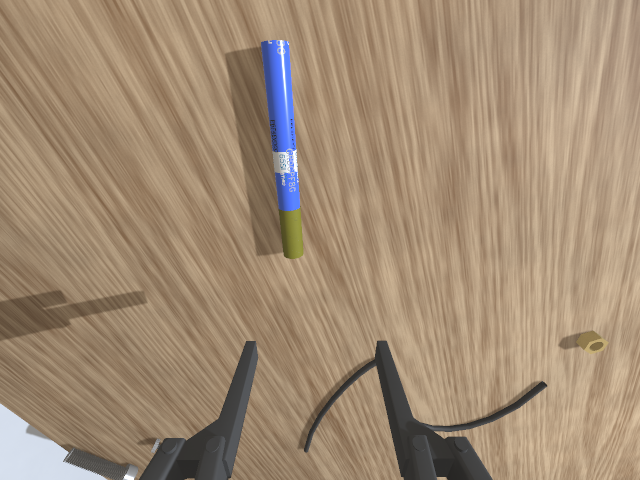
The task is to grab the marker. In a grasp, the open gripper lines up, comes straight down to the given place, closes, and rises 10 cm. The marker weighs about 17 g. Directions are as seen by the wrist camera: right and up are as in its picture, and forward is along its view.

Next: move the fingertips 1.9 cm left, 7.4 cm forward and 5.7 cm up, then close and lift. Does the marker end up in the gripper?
Yes
